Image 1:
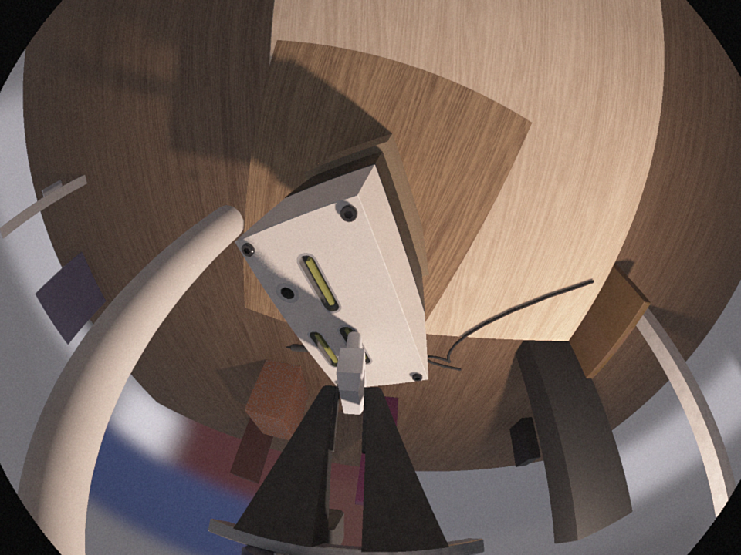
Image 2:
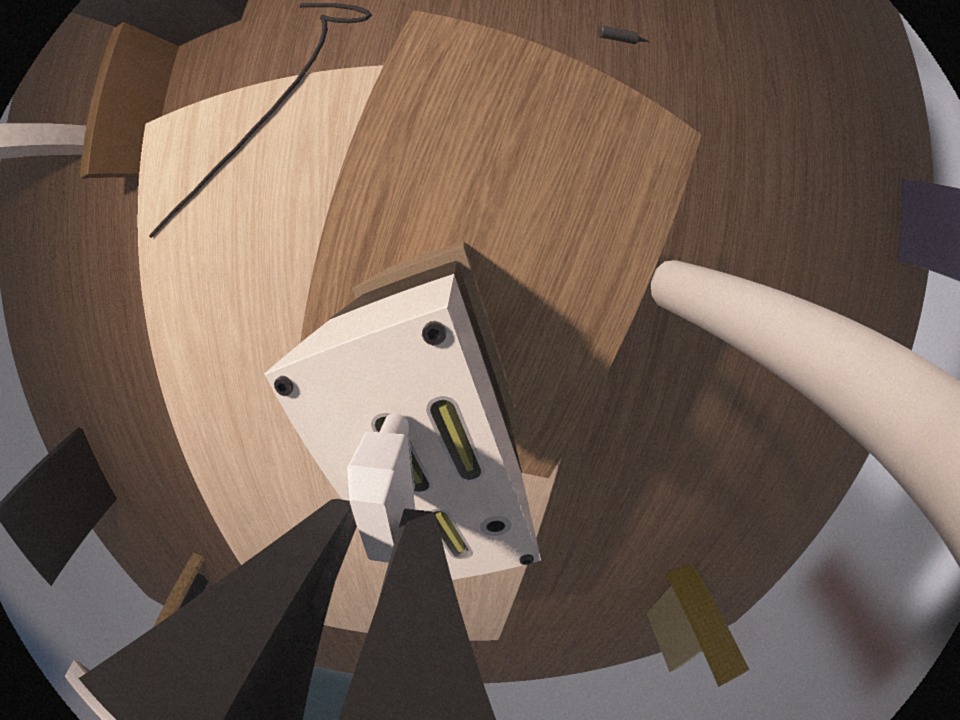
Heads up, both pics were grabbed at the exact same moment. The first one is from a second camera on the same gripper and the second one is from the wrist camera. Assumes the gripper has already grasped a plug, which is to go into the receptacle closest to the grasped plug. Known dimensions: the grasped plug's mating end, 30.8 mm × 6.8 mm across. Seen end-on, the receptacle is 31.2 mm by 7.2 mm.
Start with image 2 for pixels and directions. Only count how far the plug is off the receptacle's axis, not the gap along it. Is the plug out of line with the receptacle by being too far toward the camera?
Yes
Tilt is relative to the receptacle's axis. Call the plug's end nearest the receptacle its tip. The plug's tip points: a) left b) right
b
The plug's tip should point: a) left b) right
a
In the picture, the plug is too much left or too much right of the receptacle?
Too much left
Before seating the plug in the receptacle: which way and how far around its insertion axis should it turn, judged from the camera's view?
counterclockwise 19.6°
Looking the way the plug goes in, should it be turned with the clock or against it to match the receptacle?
Against it
